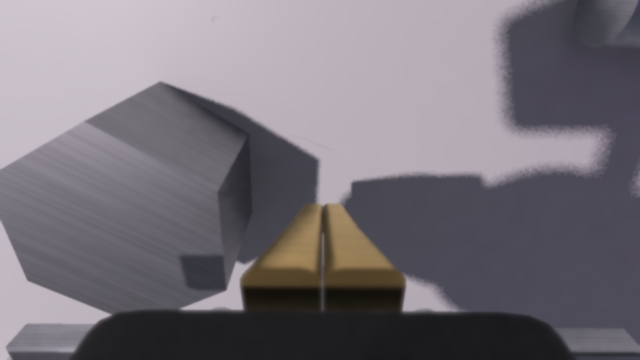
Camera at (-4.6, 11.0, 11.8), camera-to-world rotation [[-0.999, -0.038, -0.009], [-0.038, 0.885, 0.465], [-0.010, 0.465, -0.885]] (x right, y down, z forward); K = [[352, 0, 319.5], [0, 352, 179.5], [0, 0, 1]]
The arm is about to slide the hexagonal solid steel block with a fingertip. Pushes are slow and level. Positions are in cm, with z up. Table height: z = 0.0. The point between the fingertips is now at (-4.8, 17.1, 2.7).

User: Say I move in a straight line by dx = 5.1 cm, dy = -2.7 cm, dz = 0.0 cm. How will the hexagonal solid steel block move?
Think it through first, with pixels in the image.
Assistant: The push goes from (323, 218) to (141, 130).
In the image, it goes mostly left.
The center of mass is at (149, 199). Projected to the push's height, it's at (141, 209).
The push's line passes above the center of mass.
Pushing left, above the center of mass, turns it counterclockwise.
Answer: It slides, and turns counterclockwise by about 40° (seen from above).

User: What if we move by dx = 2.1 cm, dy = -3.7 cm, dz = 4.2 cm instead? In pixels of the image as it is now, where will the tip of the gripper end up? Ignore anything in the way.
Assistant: (198, 166)

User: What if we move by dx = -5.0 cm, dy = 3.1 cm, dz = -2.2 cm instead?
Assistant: (441, 255)
